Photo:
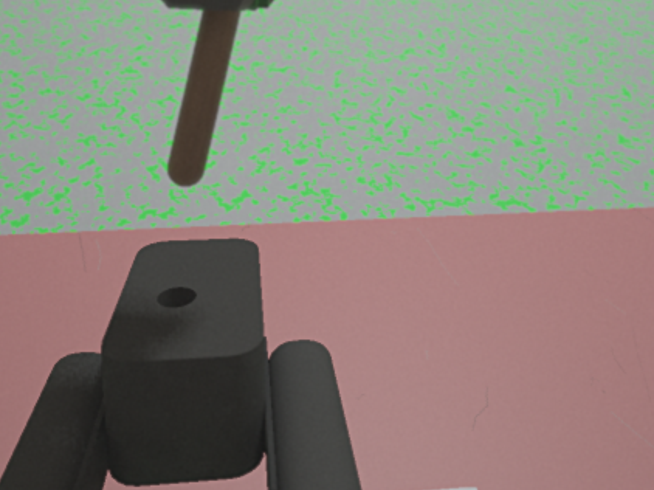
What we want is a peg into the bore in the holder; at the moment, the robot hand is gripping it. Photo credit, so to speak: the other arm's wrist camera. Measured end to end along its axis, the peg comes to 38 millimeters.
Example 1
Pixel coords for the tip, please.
[182, 186]
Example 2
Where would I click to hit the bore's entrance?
[176, 297]
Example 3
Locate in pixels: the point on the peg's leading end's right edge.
[190, 187]
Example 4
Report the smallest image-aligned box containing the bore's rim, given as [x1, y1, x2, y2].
[156, 287, 196, 307]
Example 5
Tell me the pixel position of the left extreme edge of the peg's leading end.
[173, 184]
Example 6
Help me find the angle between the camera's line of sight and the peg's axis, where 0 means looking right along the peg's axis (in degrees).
79°
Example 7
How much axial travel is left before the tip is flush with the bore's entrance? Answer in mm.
24.4 mm
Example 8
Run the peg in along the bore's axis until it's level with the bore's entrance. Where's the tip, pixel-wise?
[187, 356]
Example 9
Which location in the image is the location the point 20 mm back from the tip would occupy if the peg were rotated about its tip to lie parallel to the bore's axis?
[176, 31]
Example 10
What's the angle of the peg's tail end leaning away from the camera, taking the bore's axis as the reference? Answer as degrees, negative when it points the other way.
7
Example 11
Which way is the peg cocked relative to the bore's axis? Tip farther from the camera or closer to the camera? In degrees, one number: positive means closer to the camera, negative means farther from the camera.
7
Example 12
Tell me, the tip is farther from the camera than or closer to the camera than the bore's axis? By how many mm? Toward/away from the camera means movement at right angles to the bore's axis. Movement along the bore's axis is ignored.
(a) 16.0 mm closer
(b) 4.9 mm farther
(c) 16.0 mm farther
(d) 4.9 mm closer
a
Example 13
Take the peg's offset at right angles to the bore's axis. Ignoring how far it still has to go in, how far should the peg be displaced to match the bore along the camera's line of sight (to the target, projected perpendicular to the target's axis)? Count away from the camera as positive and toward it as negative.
+16.0 mm
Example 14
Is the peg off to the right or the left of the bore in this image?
The right
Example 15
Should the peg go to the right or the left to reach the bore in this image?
The left
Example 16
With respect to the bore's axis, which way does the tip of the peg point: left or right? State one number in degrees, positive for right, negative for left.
-14
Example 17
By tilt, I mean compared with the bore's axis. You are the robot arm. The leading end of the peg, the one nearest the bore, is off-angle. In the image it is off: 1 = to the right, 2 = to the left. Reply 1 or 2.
2
